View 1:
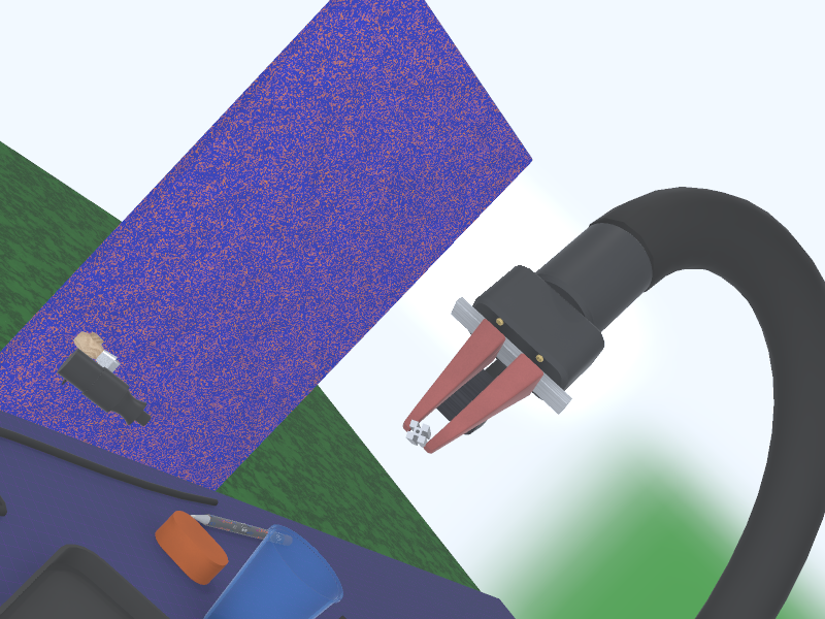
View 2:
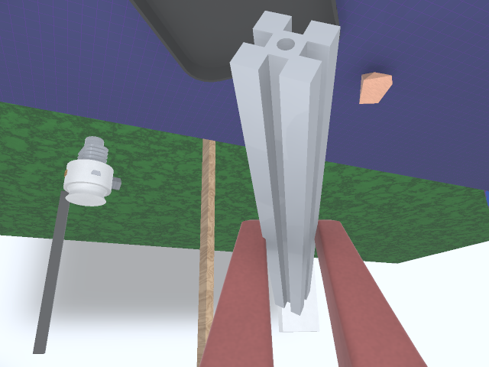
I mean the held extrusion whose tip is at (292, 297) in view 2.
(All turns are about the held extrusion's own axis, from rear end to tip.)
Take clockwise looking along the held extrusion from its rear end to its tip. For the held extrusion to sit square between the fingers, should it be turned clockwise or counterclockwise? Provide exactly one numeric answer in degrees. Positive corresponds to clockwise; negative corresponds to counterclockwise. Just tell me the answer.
-25.9
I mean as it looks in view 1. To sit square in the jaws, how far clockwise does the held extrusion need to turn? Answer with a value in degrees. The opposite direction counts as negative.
25.9
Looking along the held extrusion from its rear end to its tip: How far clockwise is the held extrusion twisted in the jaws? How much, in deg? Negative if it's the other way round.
25.9
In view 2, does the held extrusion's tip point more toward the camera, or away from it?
Away
